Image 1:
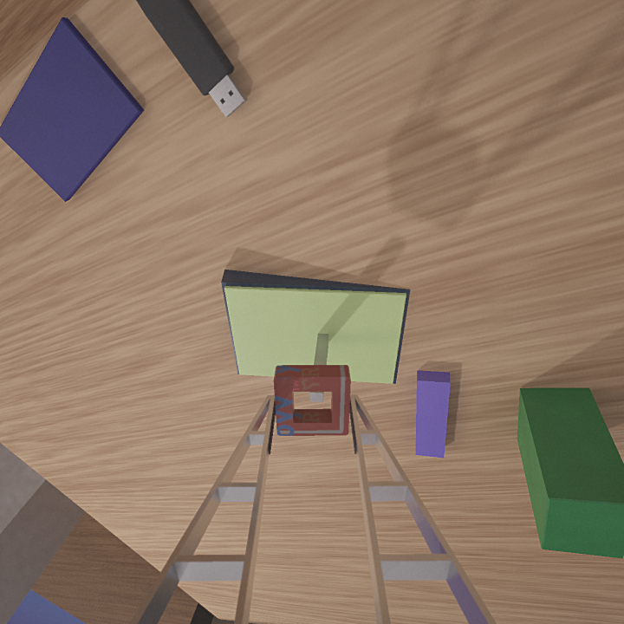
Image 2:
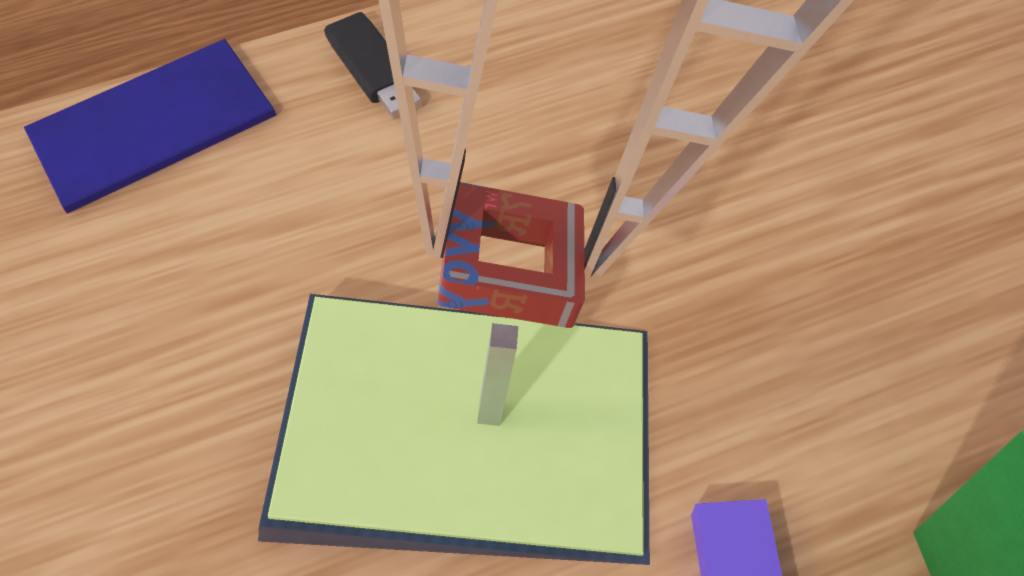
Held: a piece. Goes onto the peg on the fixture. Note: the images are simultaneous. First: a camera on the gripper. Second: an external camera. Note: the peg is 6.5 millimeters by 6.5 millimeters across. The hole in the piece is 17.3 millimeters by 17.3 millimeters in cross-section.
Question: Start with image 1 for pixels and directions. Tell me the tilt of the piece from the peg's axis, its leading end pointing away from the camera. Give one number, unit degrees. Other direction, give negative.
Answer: 10

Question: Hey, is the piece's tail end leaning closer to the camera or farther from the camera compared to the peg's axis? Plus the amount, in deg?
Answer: 10° closer

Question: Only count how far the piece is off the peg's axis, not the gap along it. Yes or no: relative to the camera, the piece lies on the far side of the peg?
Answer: No

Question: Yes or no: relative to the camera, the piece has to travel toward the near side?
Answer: No

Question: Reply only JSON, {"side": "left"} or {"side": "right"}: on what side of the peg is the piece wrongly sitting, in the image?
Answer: {"side": "left"}

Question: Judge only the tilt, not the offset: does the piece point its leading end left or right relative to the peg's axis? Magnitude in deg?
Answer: 5° left

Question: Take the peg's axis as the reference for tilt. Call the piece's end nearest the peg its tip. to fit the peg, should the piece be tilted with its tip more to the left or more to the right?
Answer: right
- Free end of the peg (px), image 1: (316,397)
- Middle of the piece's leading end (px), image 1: (312,394)
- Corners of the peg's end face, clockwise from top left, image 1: (309,392), (323,393), (323,402), (310,401)
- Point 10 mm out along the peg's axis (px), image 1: (314,413)
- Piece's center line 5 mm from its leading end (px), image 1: (312,401)
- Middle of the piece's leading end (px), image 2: (509,266)
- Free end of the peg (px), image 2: (504,336)
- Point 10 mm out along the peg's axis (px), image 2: (508,315)
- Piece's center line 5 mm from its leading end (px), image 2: (513,252)
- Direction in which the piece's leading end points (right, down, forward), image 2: [-0.21, 0.64, 0.74]
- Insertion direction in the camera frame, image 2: [-0.10, 0.52, 0.85]
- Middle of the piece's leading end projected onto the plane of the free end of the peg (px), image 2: (505,288)
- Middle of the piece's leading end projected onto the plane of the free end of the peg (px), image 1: (314,378)
